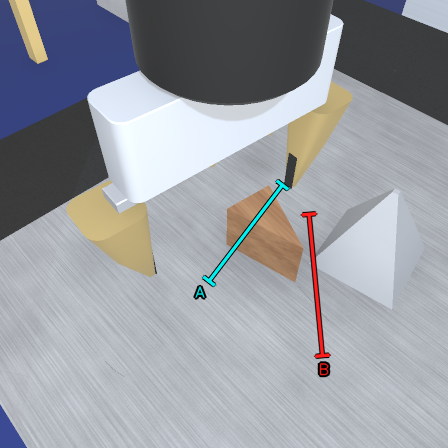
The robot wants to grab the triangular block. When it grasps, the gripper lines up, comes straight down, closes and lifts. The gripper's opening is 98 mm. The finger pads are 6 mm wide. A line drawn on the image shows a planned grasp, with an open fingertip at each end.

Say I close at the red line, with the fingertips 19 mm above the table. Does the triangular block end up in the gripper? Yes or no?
No
